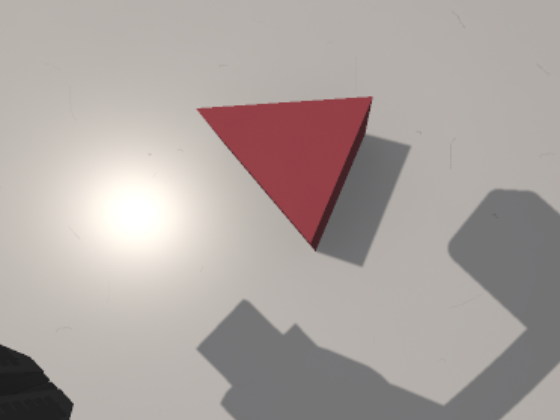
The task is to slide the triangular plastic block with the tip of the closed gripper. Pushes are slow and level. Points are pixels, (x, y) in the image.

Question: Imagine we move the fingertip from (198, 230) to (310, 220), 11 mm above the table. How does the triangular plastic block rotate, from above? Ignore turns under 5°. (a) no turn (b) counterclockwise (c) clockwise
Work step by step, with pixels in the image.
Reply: In the image, it goes mostly right.
The center of mass is at (297, 163). Projected to the push's height, it's at (299, 169).
The push's line passes below the center of mass.
Pushing right, below the center of mass, turns it counterclockwise.
Answer: b
